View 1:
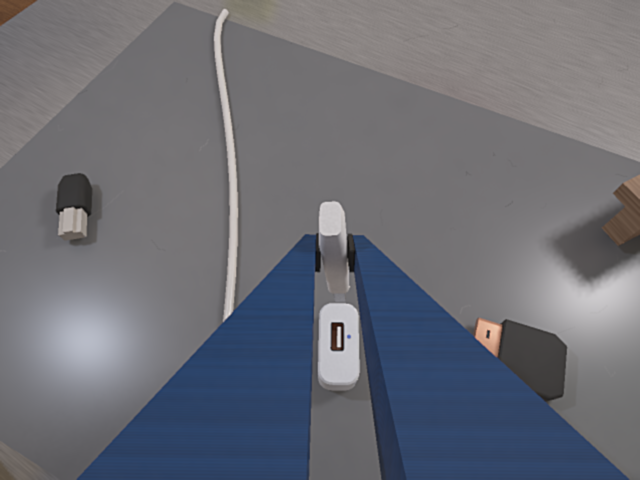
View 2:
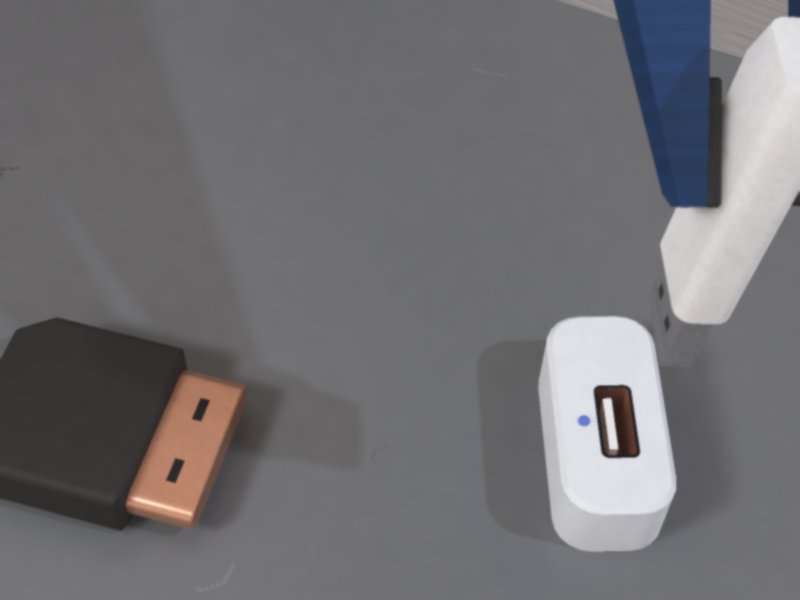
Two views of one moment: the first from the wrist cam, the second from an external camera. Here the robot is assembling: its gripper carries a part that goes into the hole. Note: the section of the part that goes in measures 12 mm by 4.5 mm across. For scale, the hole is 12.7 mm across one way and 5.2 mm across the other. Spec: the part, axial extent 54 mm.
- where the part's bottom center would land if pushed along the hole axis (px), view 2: (625, 465)
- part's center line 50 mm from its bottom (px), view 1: (331, 224)
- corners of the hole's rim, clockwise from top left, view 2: (596, 388), (627, 387), (637, 454), (605, 455)
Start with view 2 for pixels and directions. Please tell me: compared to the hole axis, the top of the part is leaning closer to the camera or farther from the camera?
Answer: farther
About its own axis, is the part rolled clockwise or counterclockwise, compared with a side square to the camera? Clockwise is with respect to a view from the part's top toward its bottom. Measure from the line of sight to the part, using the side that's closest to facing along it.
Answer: counterclockwise
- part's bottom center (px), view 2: (668, 331)
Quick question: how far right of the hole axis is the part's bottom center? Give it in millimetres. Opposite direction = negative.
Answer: 3.5
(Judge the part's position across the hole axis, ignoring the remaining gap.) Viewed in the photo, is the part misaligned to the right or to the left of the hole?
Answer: Right
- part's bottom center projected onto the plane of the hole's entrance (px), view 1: (336, 319)
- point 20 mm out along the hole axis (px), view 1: (339, 323)
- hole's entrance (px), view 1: (337, 336)
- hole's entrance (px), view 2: (616, 421)
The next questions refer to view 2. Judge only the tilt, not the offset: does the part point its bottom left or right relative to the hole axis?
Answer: left
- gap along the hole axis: 39.0 mm
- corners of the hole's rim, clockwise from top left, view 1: (331, 323), (342, 323), (342, 350), (331, 349)
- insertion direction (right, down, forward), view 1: [-0.01, 0.47, 0.88]
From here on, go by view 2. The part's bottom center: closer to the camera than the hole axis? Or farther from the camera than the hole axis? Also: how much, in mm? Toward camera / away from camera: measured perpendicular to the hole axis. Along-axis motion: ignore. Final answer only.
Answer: closer, 7.6 mm
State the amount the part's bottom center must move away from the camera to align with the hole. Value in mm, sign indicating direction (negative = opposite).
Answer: 7.6
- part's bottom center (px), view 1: (340, 287)
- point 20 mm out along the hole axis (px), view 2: (636, 355)
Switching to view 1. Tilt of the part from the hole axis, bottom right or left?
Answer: right
